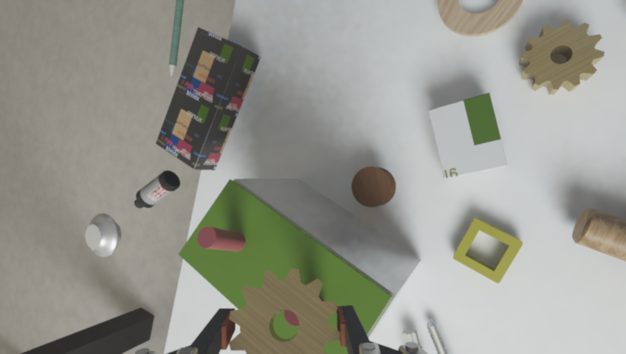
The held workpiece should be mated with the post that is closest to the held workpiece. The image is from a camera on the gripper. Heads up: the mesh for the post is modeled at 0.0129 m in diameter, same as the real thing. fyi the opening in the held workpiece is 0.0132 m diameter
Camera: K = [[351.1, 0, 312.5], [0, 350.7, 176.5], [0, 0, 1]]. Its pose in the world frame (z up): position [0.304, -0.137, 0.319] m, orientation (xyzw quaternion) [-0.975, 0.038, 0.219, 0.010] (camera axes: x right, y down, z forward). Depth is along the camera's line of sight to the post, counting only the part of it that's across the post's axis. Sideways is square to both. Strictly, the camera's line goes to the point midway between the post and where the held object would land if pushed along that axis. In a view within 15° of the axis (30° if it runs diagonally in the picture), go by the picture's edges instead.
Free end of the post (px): (295, 312)
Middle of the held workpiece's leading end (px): (286, 324)
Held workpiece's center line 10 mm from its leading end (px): (285, 324)
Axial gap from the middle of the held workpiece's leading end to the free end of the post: 12.5 mm
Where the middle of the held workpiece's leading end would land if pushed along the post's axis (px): (295, 320)
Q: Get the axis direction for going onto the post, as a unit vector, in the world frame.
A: [-0.16, -0.23, -0.96]
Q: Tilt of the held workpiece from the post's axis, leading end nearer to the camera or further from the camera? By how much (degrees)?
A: 18° further
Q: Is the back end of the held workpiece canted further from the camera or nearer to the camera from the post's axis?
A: Nearer
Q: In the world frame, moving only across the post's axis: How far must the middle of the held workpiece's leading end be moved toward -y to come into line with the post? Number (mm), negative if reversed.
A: -3.7
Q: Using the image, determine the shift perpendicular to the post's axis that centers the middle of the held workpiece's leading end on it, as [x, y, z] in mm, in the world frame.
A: [0.0, 3.7, -0.9]
